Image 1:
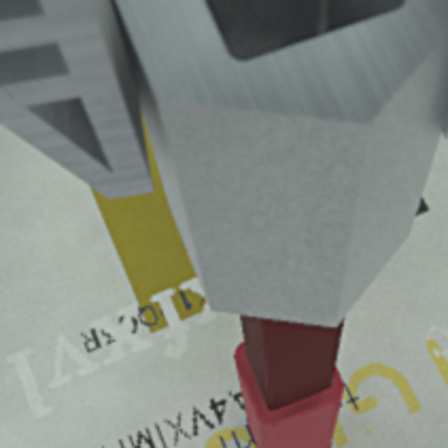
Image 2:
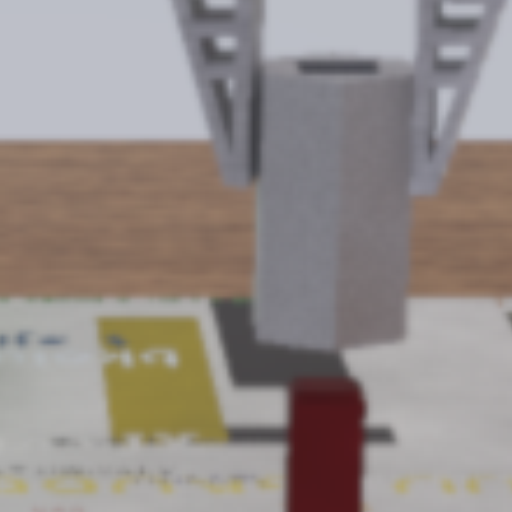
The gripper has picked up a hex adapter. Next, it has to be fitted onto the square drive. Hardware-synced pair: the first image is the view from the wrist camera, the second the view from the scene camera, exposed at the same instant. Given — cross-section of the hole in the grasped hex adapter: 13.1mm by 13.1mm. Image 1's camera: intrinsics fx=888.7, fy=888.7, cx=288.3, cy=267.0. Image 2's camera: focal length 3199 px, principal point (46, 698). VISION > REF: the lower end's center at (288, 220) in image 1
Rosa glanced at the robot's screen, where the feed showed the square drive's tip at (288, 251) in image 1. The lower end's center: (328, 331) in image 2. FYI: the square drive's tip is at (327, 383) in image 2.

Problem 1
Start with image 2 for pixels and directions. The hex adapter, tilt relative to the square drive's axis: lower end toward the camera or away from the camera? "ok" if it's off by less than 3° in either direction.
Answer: ok
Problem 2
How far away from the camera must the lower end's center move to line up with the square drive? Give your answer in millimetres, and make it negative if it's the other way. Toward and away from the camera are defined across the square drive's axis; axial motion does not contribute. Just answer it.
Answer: -0.1
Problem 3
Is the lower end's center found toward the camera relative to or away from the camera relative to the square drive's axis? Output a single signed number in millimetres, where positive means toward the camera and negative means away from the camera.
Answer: -0.1
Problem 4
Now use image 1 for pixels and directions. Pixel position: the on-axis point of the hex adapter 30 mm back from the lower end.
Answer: (288, 73)
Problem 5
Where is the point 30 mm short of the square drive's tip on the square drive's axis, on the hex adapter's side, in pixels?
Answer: (288, 128)
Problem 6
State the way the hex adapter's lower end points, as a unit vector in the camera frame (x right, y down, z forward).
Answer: [0.00, 0.37, 0.93]
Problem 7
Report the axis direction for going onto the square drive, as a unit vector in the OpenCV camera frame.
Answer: [0.00, 0.37, 0.93]
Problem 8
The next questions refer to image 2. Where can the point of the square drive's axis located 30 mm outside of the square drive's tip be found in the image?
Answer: (333, 205)
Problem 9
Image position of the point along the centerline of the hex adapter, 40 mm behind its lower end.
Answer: (337, 88)
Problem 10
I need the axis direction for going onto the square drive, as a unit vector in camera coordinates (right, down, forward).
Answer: [0.00, 0.93, 0.36]
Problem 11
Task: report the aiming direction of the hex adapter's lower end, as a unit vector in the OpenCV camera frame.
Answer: [0.00, 0.93, 0.36]
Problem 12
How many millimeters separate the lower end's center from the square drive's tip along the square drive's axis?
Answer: 8.9 mm
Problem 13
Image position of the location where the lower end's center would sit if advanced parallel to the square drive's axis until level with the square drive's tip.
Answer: (326, 383)
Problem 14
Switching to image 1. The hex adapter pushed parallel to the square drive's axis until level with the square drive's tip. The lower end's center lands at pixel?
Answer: (288, 250)
